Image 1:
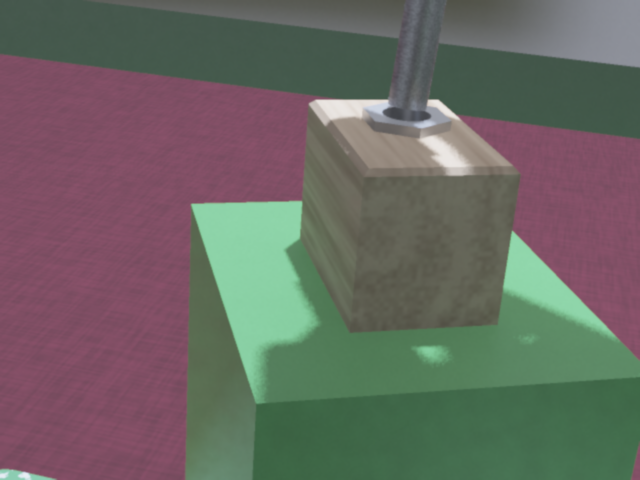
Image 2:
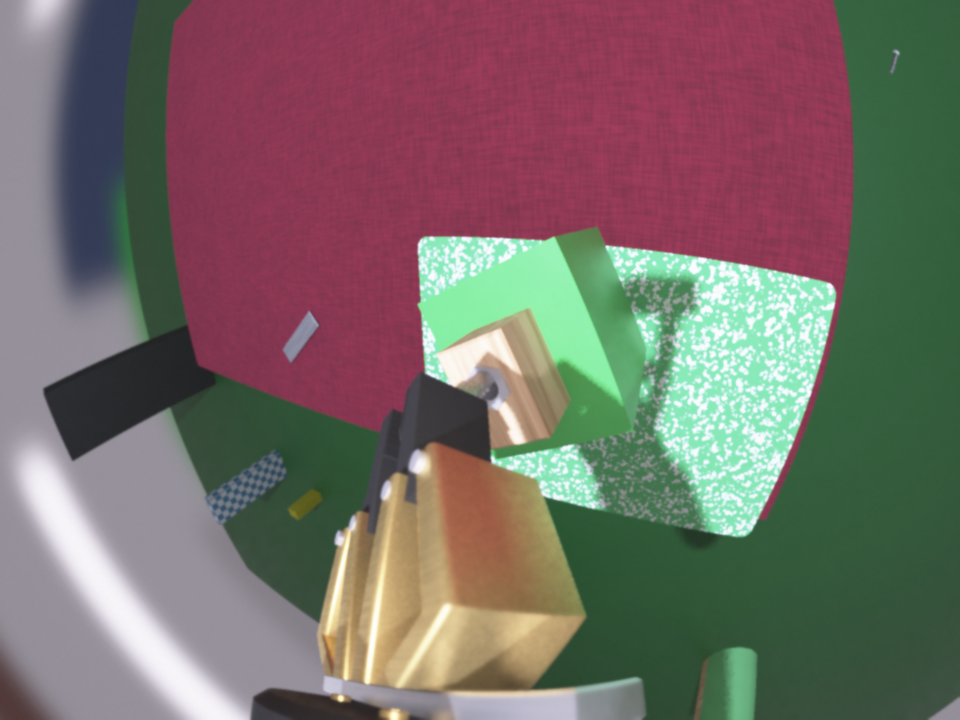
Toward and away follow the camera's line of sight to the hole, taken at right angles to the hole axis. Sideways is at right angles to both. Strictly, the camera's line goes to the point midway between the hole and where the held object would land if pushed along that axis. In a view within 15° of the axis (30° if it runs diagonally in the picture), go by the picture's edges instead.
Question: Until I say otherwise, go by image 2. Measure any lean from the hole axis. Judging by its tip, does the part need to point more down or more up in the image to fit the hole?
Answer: up

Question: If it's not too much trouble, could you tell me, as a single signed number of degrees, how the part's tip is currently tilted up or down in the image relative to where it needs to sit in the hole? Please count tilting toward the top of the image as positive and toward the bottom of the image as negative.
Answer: -2.2°

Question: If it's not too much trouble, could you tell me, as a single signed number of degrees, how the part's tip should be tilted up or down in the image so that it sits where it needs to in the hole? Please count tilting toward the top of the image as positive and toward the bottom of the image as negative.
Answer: +2.2°

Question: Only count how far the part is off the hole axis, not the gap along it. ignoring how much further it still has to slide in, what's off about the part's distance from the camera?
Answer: it's too close

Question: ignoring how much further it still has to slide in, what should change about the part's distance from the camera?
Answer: make it farther

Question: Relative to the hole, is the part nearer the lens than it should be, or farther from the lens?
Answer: Nearer

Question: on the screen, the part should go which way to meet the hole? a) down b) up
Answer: a

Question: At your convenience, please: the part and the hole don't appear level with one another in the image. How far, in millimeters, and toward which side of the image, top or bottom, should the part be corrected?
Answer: Toward the bottom, 2.8 mm

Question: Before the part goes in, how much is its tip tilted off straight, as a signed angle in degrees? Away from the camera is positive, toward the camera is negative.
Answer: +7.4°
